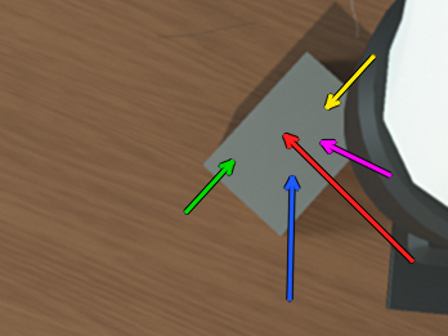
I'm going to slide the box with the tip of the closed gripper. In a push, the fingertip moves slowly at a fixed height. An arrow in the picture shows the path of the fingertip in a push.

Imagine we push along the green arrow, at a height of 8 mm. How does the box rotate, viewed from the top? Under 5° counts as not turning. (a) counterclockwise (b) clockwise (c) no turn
b
